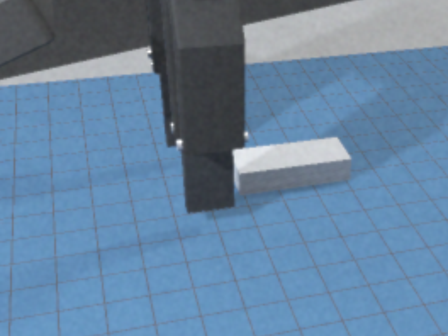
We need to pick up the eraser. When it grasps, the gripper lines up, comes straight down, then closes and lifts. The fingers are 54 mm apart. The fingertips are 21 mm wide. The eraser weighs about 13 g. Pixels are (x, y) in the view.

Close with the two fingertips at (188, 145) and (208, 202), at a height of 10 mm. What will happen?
The fingers miss it, and close on air.
